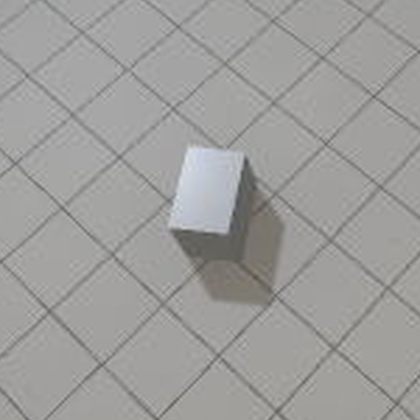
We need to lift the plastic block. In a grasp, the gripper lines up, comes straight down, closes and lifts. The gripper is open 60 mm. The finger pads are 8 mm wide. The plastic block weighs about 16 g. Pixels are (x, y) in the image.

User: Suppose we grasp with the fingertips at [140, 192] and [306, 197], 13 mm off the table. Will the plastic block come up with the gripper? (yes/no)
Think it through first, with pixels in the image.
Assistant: Way in: clear.
The fingers overlap it by 15 mm from their tips.
Width at the pads: 20 mm
Once gripped, the pads press on it head-on.
Weight: about 16 g
Center of mass: [215, 205], 4 mm horizontally from the middle of where it's gripped
The pads can hold that.
Answer: yes
